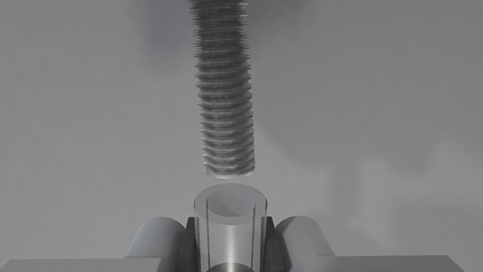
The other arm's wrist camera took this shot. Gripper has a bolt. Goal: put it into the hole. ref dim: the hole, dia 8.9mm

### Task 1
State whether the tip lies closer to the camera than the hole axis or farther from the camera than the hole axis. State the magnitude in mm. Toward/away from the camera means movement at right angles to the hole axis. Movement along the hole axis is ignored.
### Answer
closer, 4.9 mm
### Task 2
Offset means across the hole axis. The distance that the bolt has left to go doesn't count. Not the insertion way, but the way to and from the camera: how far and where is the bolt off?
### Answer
4.9 mm too close to the camera
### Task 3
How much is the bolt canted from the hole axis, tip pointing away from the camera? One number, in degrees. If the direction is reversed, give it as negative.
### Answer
-5
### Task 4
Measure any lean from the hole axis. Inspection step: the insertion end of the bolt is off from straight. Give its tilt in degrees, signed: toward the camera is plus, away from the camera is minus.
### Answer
5°
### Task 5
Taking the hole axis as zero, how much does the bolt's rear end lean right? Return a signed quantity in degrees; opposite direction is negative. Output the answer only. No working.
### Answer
-4
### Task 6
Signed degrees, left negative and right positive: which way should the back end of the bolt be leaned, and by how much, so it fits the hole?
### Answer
+4°
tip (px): x=230, y=170
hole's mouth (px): x=230, y=201
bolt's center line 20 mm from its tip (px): x=219, y=28
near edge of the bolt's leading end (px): x=229, y=181
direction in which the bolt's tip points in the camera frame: [0.06, 0.92, 0.38]
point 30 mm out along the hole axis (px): x=231, y=18
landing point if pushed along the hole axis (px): x=230, y=218
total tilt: 7°
